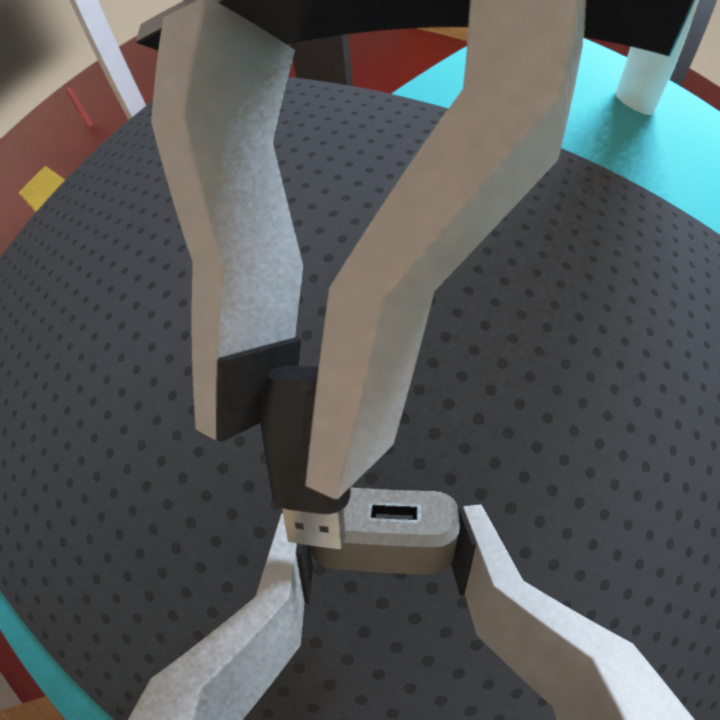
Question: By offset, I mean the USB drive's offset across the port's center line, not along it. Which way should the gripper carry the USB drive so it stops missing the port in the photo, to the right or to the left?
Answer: It should carry it to the right.

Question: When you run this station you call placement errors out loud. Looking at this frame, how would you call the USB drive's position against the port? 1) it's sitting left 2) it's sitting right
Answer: 1

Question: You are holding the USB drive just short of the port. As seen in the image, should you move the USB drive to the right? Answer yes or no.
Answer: Yes

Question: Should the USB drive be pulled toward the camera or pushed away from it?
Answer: pushed

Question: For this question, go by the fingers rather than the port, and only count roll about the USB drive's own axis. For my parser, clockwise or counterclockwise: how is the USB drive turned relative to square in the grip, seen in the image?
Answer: counterclockwise

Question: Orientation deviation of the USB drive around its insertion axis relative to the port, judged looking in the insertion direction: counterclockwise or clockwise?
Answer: clockwise

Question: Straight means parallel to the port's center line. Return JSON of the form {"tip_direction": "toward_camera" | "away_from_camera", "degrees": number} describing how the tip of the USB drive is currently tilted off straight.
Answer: {"tip_direction": "toward_camera", "degrees": 9}
